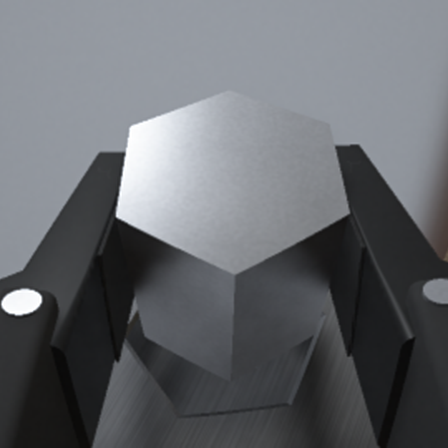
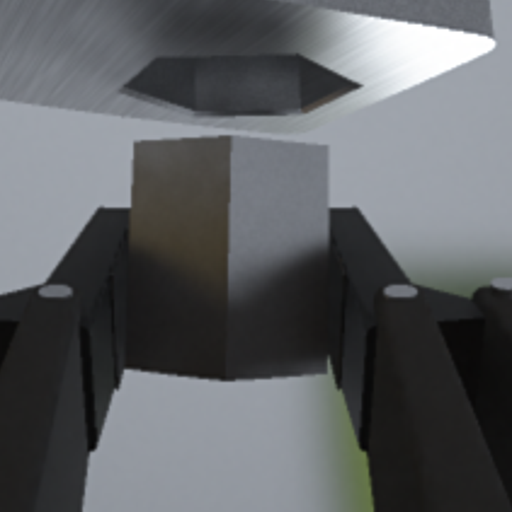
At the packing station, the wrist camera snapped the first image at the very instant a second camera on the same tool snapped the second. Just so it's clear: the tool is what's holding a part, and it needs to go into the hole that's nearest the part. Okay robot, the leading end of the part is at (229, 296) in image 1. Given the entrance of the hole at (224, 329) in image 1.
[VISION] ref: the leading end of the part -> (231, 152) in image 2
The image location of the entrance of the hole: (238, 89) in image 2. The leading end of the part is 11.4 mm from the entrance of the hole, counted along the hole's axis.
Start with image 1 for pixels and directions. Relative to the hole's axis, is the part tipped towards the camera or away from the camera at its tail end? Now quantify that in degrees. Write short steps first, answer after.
If it were straight, the part would be seen about 27° from end-on
It's seen about 30° from end-on
Its tail end leans 30 - 27 = 3° away from the camera, so its leading end points towards the camera
Final answer: 3° away
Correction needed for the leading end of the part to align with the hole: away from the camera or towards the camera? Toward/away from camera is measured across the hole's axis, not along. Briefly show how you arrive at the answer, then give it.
Image 1: leading end at (229, 296), hole at (224, 329)
Image 2: leading end at (231, 152), hole at (238, 89)
Let g be the gap along the axis, d the offset away from image 1's camera, and s the offset to the right in image 1
s ≈ 1.3 mm
In image 1 it looks 7.0 mm out along the axis: 0.39 g + 0.92 d - 0.01 s = 7.0
In image 2 it looks 11.7 mm out along the axis: 0.96 g + 0.28 d = 11.7
Solving: g = 11.4 mm, d = 2.8 mm
Final answer: towards
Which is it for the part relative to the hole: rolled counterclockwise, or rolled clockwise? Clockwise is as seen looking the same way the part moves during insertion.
counterclockwise
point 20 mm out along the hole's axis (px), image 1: (223, 290)
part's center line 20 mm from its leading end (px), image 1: (230, 243)
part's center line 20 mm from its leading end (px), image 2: (228, 258)
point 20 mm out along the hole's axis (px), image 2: (237, 195)
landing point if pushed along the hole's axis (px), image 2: (231, 93)
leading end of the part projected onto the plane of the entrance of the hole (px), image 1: (229, 318)
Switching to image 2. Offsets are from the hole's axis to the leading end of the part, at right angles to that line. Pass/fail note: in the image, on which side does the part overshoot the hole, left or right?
Left
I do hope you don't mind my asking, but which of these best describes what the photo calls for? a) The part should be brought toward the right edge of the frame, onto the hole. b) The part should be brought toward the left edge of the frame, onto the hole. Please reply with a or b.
a
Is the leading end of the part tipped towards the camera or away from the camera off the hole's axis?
towards
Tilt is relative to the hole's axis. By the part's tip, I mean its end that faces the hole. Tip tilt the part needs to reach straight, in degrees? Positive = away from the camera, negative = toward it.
+3°
